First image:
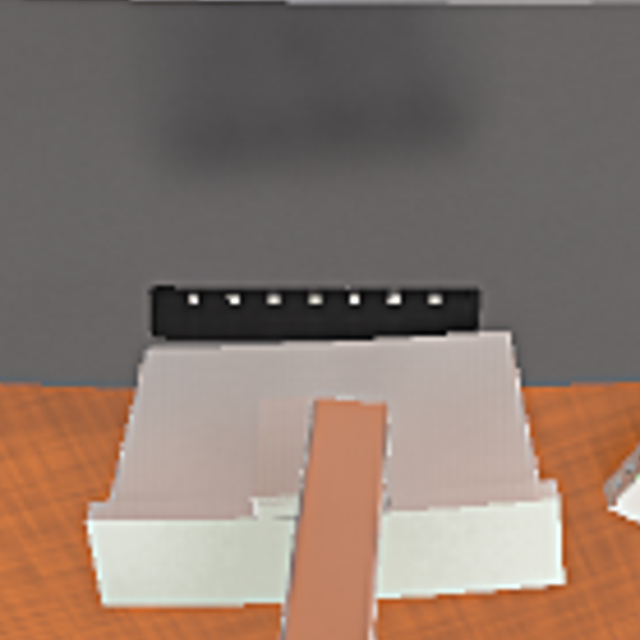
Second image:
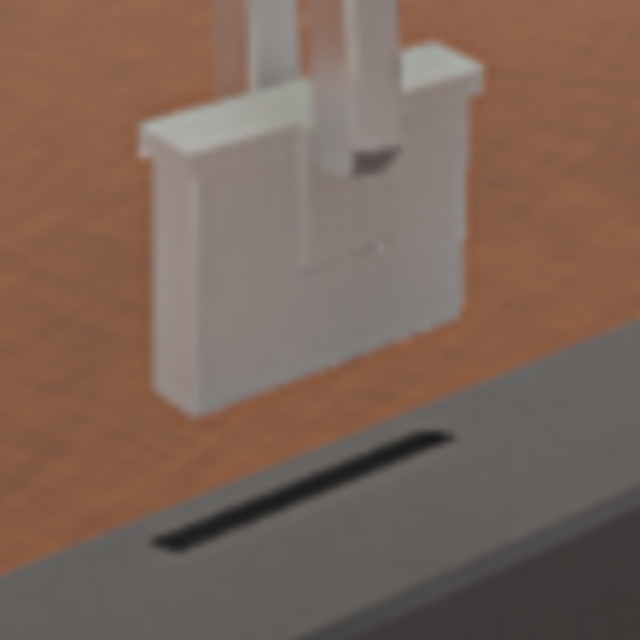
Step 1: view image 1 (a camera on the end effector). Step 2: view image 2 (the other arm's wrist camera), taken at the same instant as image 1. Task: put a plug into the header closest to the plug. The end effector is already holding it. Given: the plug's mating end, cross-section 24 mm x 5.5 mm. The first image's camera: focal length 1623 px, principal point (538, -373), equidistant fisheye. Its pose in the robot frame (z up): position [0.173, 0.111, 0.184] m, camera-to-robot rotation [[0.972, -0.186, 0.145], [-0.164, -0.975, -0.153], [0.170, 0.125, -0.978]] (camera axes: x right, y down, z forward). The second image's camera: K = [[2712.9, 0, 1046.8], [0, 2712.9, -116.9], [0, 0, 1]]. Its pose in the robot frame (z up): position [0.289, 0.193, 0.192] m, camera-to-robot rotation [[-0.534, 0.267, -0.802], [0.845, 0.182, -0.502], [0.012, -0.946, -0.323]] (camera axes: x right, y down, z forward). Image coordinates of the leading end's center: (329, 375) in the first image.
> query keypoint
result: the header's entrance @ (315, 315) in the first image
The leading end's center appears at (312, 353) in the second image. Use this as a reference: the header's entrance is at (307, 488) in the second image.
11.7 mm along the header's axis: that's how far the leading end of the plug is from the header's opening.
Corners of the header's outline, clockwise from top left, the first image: (147, 285), (482, 287), (476, 339), (151, 339)
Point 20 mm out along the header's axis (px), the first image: (329, 532)
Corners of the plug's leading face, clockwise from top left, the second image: (150, 390), (419, 292), (463, 318), (194, 421)
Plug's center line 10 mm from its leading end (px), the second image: (315, 233)
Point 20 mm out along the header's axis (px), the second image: (250, 240)
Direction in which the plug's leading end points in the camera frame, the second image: [-0.11, 0.94, 0.32]
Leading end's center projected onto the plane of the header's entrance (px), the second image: (346, 501)
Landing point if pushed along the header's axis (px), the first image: (321, 252)

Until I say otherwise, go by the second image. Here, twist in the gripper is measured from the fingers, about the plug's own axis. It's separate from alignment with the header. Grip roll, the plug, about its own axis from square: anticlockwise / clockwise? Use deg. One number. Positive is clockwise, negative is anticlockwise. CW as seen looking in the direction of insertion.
-6.8

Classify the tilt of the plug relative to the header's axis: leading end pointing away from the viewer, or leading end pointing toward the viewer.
Away

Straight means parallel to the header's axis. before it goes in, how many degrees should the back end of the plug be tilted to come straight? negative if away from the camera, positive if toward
-16.6°

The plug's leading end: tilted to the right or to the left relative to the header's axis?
Left

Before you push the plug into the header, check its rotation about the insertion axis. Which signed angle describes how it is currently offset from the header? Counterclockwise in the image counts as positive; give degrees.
+6.0°

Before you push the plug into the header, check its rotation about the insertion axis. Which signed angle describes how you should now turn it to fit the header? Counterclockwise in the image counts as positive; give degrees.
-6.0°

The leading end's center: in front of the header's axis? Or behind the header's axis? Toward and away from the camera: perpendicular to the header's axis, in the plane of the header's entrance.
In front

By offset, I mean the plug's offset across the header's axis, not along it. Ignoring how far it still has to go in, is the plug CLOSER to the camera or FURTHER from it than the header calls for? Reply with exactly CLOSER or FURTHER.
CLOSER

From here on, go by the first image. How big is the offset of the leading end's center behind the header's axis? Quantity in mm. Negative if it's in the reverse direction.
-7

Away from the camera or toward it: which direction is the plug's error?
Toward the camera.

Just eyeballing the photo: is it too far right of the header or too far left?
It's too far right.

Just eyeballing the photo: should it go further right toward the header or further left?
It should go further left.
